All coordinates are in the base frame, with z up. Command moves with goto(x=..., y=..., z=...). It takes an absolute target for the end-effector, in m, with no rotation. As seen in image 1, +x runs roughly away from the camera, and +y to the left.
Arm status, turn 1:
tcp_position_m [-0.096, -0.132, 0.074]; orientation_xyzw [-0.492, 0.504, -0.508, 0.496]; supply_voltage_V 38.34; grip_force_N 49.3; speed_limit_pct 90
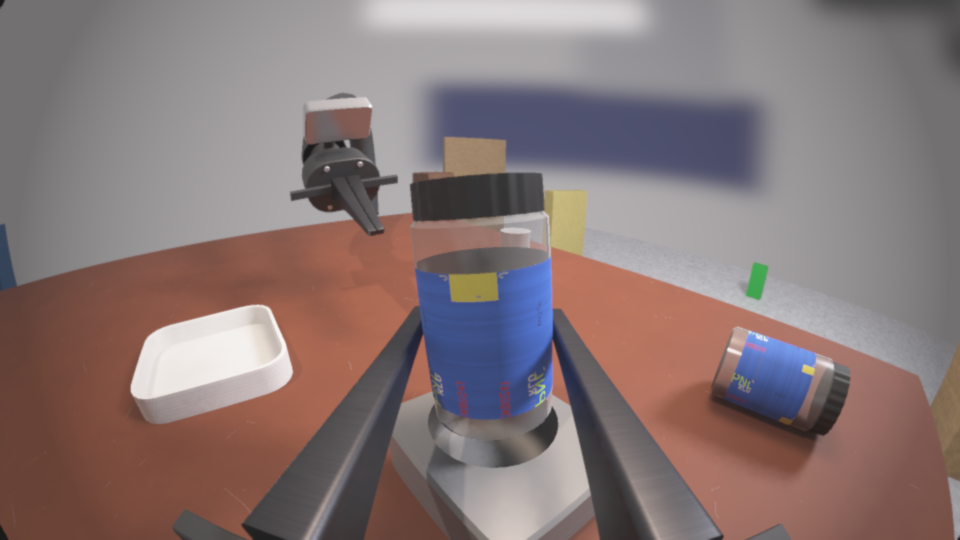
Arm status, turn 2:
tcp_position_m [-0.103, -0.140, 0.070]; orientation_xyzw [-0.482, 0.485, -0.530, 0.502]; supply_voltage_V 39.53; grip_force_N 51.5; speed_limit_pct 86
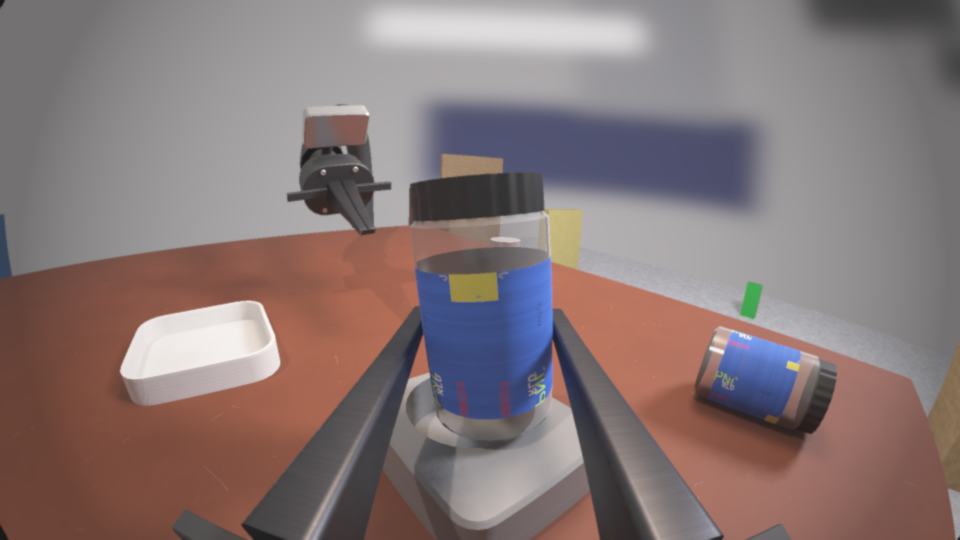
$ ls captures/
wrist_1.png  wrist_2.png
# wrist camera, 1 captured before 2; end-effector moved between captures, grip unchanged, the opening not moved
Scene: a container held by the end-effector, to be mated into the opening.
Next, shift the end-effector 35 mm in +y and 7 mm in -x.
goto(x=-0.110, y=-0.105, z=0.070)
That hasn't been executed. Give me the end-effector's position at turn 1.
[-0.096, -0.132, 0.074]
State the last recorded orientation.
[-0.482, 0.485, -0.530, 0.502]
